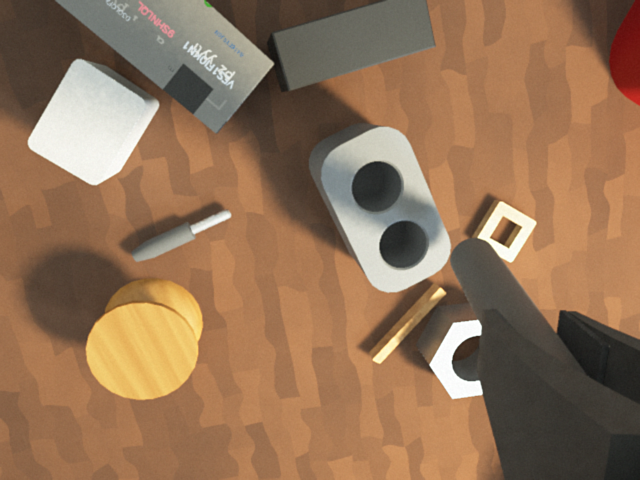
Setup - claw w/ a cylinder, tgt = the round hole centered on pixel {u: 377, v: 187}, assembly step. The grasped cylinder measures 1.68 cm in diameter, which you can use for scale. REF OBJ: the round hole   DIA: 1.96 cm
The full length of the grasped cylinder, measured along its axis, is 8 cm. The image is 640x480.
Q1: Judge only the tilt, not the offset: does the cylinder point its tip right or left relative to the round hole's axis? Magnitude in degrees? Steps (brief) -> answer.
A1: Tip at (472,258)
30 mm back along its center line: (496,297)
If it were straight, that would be at (514,286)
The difference has a component of 15.2 px left
At about 2.95 px/mm, that's 15.2 / 2.95 = 5.2 mm
Its tail end leans asin(5.2 / 30) = 10° that way, so its tip points right
=> 10° right

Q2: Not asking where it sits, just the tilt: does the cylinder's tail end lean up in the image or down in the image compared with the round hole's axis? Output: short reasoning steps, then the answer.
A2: Tip at (472,258)
30 mm back along its center line: (496,297)
If it were straight, that would be at (514,286)
The difference has a component of 11.3 px down in the image
At about 2.96 px/mm, that's 11.3 / 2.96 = 3.8 mm
Its tail end leans asin(3.8 / 30) = 7° that way, so its tip points up in the image
=> Down

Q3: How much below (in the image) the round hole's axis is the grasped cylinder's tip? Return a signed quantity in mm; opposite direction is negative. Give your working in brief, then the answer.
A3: Tip at (472,258), round hole at (377,187)
Gap along the axis ≈ 14.8 mm
Pushed straight in, it lands at (456,247)
Its miss has a component of 63.3 px down in the image
Scale that way ≈ 2.51 px/mm
Offset = 63.3 / 2.51 = 25.2 mm
=> 25.2
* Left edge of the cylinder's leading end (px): (450,257)
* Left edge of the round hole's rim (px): (352,187)
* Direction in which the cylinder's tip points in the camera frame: [0.02, -0.38, 0.92]
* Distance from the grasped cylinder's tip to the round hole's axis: 41.9 mm
